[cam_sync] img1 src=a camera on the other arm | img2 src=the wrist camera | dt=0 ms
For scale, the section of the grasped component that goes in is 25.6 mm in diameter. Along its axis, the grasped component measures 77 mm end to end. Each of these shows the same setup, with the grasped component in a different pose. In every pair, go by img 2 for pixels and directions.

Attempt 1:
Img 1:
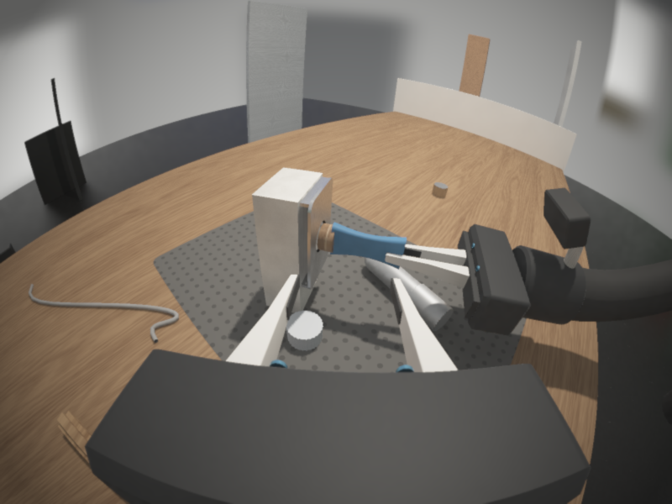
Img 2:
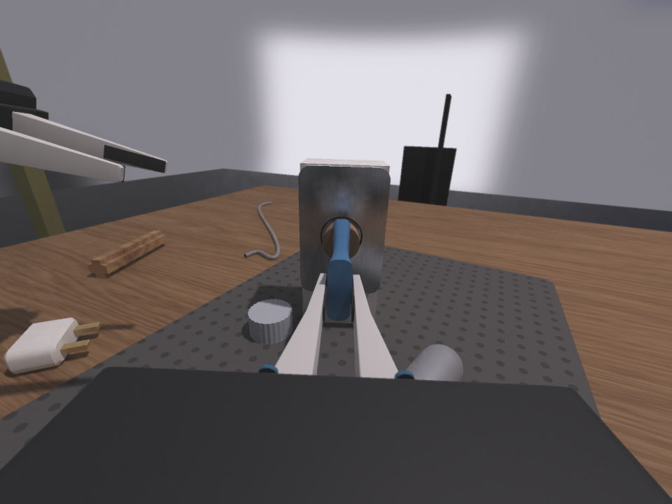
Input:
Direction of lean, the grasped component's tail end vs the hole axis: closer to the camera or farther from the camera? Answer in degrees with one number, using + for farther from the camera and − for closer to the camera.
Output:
0
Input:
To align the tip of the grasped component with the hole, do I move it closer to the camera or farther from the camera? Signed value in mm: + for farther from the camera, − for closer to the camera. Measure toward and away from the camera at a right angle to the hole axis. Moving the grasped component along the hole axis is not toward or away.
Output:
0.0

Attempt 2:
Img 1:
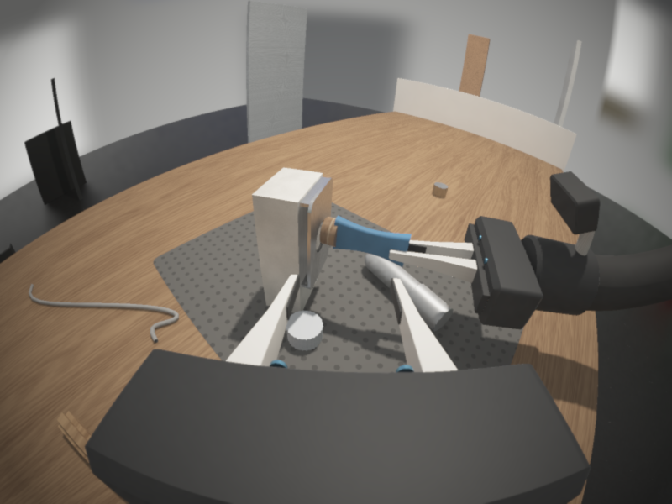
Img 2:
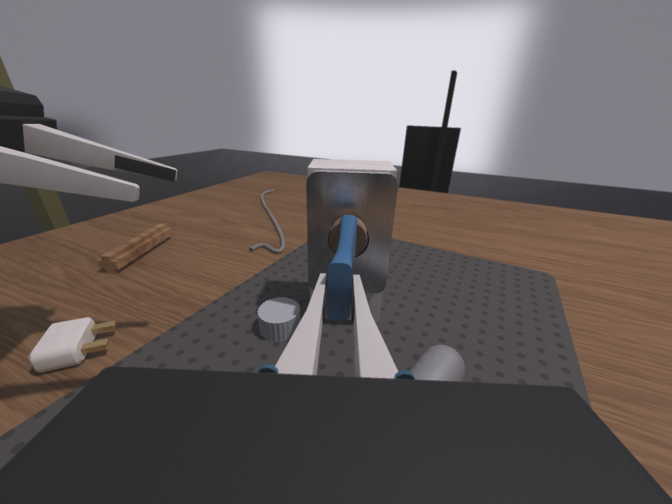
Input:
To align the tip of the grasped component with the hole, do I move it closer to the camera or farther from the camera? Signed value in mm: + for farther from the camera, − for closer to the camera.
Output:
+8.0

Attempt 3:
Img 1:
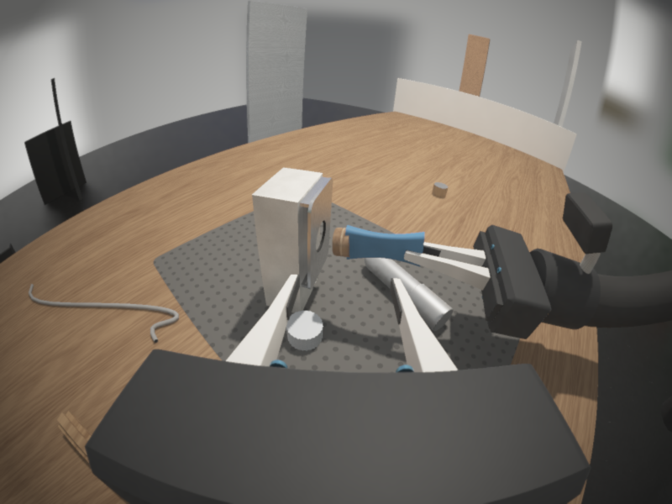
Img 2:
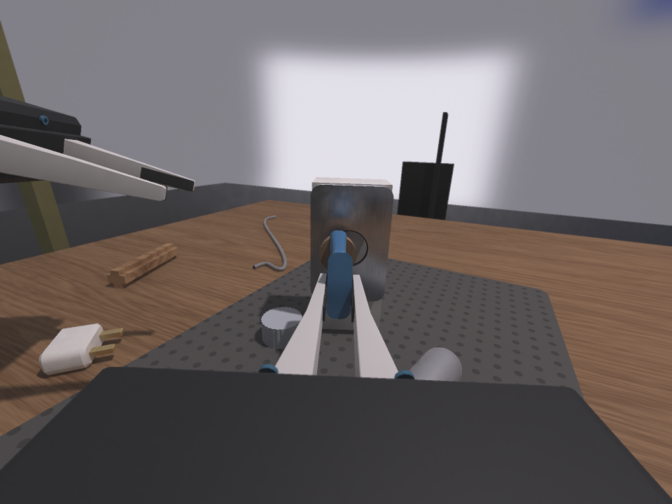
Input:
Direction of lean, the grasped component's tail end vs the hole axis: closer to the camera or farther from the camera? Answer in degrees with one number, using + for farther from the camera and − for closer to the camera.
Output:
-7
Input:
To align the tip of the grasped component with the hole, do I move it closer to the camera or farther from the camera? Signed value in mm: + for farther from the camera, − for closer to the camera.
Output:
+4.2

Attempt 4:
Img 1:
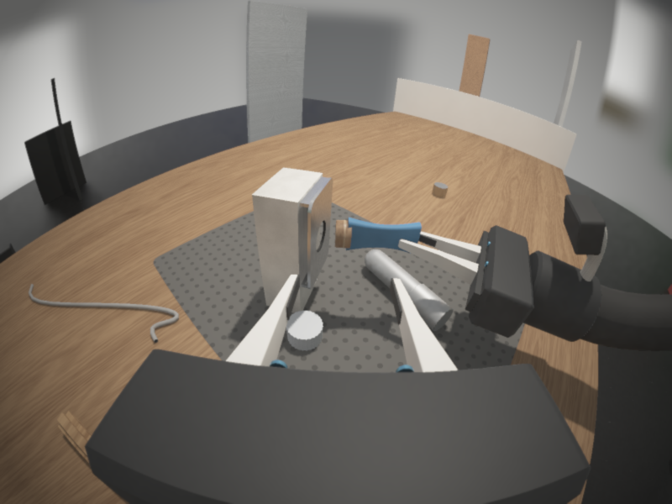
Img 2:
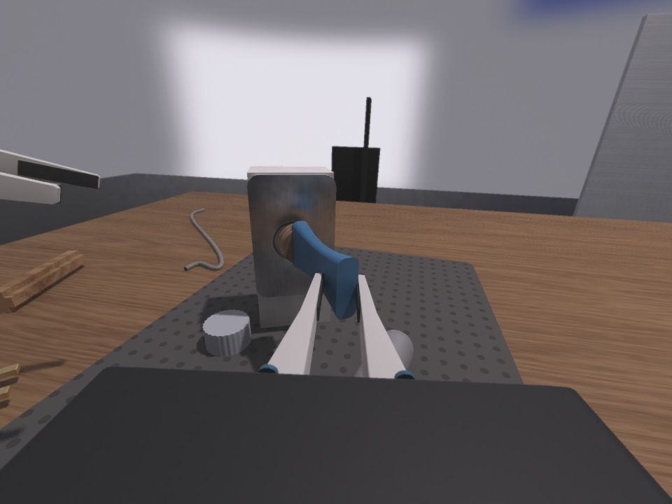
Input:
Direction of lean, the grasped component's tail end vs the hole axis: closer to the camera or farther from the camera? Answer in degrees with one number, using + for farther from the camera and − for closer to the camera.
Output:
+2
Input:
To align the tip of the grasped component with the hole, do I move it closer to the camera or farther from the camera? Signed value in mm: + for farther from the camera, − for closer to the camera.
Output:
+6.2

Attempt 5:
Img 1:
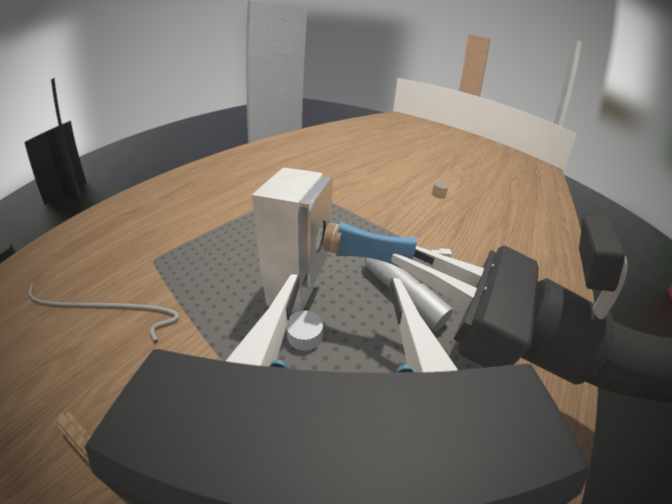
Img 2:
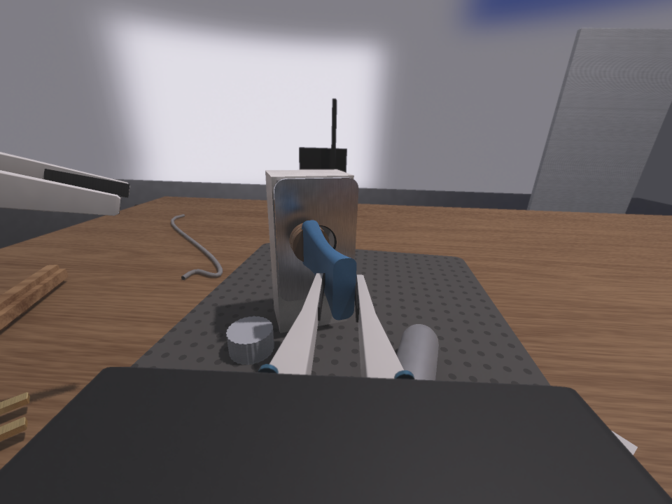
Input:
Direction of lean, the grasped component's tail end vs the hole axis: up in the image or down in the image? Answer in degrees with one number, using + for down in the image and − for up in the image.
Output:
0
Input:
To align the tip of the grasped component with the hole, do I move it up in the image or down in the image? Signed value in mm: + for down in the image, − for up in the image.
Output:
+8.7

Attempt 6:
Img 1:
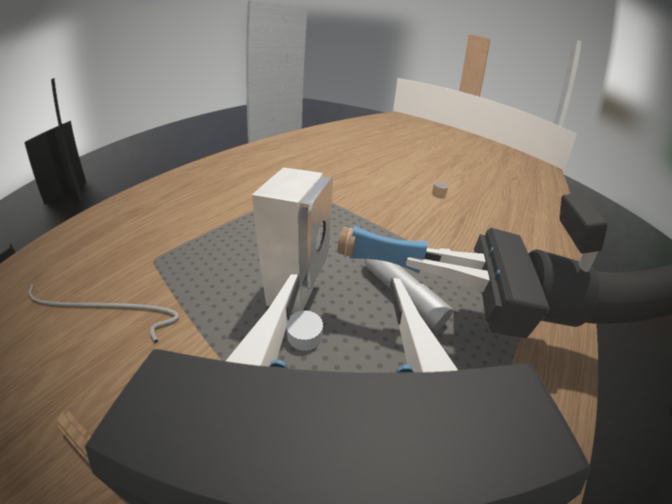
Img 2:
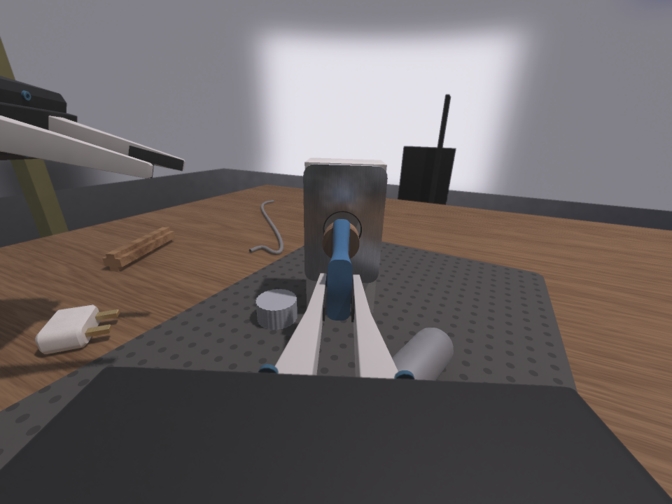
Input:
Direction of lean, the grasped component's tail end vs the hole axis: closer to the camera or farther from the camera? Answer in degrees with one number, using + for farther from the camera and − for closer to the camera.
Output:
0
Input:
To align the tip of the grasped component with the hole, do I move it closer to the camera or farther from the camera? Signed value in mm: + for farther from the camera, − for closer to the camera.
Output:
+1.0
